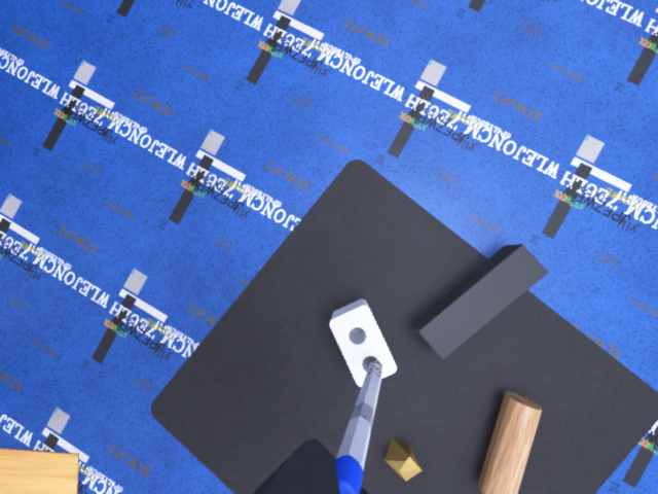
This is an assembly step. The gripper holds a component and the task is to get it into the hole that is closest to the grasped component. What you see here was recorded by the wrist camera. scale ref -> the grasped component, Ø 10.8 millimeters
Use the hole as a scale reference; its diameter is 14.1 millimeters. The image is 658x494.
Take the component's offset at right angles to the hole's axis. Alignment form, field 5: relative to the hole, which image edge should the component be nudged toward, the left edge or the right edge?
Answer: Left edge

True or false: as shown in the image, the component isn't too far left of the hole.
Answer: True

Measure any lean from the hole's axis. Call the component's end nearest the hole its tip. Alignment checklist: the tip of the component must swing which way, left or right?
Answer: left

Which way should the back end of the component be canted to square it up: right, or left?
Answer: It should be canted right.

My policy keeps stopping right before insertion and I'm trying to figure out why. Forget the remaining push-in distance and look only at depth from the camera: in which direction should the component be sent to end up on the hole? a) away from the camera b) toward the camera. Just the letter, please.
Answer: a

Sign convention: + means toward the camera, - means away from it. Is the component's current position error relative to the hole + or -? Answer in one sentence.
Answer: The error is +.

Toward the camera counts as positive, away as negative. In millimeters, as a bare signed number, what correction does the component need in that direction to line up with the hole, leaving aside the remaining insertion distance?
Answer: -3

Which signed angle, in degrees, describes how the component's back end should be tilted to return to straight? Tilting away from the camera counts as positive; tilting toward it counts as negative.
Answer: +4°

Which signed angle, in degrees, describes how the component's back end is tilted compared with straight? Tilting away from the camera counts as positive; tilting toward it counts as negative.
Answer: -4°

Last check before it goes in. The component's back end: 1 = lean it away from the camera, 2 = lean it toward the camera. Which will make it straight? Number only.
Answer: 1
